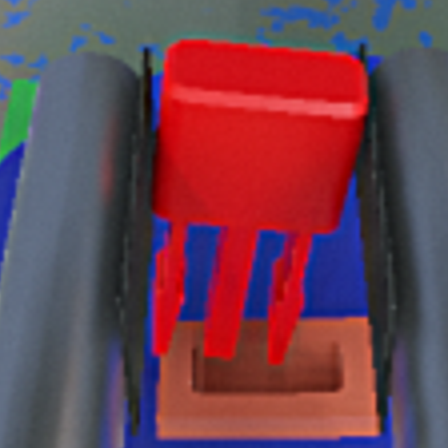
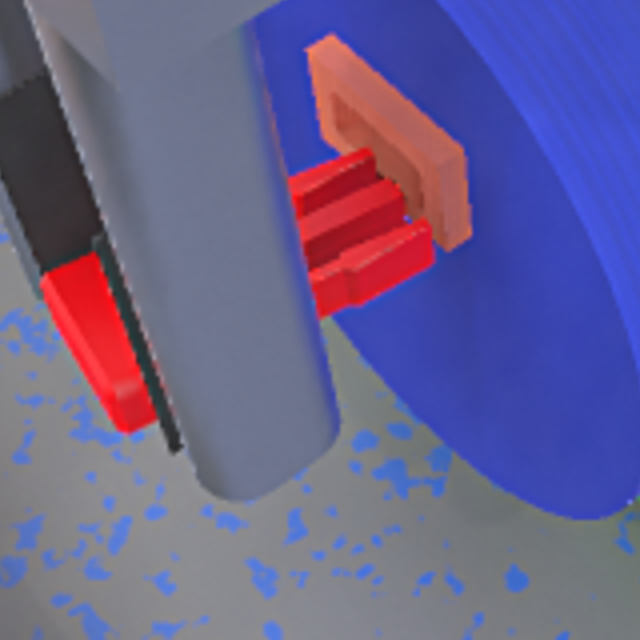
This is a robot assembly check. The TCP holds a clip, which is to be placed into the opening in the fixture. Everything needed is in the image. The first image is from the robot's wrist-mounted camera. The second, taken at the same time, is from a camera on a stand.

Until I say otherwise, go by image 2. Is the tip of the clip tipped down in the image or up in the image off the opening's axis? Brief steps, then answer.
Tip at [400, 204]
30 mm back along its center line: [187, 305]
If it were straight, that would be at [206, 330]
The difference has a component of 30.9 px up in the image
At about 8.22 px/mm, that's 30.9 / 8.22 = 3.8 mm
Its rear end leans asin(3.8 / 30) = 7° that way, so its tip points down in the image
Answer: Down

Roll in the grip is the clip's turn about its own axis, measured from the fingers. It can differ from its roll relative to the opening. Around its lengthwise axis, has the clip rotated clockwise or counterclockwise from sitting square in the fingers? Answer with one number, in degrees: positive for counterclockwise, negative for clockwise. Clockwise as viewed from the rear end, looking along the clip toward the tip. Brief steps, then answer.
Across its tip, its midline runs from [370, 165] to [432, 245]
Square in the fingers, that would run from [370, 165] to [432, 245]
So it's rolled about 0°
Answer: 0

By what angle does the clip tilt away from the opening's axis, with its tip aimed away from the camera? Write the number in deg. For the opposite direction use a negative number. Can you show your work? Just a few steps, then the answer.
If it were straight, the clip would be seen about 70° from end-on
It's seen about 74° from end-on
Its rear end leans 74 - 70 = 4° away from the camera, so its tip points towards the camera
Answer: -4

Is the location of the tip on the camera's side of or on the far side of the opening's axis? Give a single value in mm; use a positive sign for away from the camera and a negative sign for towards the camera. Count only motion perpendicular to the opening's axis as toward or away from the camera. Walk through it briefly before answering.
Image 2: tip at [400, 204], opening at [376, 150]
Image 1: tip at [218, 337], opening at [267, 367]
Let g be the gap along the axis, d the offset away from image 2's camera, and s the offset downward in image 2
s ≈ 7.4 mm
In image 2 it looks 1.1 mm out along the axis: 0.94 g + 0.35 d - 0.01 s = 1.1
In image 1 it looks -6.2 mm across the axis (right is positive): 0.59 d - 0.81 s = -6.2
Solving: g = 1.4 mm, d = -0.3 mm
Answer: -0.3

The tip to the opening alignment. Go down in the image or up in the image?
Up

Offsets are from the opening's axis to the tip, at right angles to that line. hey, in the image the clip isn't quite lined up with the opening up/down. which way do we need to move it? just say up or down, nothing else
up
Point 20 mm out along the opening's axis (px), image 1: [267, 258]
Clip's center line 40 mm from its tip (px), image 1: [262, 101]
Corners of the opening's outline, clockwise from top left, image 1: [192, 342], [342, 340], [345, 392], [190, 394]
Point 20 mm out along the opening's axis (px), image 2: [248, 231]
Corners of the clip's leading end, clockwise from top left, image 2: [367, 144], [431, 225], [434, 264], [372, 184]
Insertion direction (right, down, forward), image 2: [0.76, -0.52, 0.39]
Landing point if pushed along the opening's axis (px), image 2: [409, 199]
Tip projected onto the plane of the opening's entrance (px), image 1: [218, 344]

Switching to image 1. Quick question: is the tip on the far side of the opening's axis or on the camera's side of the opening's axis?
Far side
